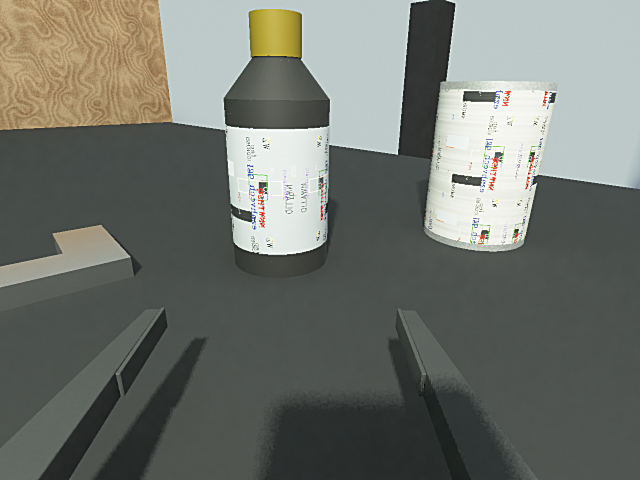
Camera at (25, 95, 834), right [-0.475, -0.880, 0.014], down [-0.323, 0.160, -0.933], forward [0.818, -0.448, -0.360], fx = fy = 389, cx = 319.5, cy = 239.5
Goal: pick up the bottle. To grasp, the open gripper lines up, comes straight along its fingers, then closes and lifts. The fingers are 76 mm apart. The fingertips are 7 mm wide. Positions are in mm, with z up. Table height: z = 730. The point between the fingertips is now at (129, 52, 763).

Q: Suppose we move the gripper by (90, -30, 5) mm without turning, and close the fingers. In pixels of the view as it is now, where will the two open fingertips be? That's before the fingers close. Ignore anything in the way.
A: (199, 216) and (337, 218)

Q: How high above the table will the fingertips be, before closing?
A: 38 mm

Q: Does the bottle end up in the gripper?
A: No
